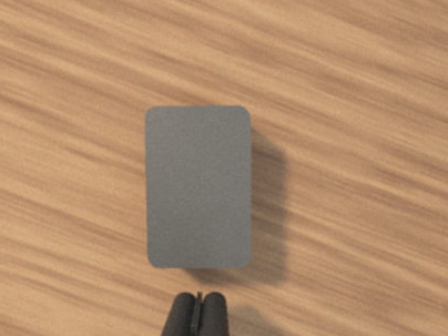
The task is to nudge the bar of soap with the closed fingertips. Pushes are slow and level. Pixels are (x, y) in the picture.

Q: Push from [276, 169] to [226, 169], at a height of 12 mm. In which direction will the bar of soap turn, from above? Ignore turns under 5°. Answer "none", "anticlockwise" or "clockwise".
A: anticlockwise
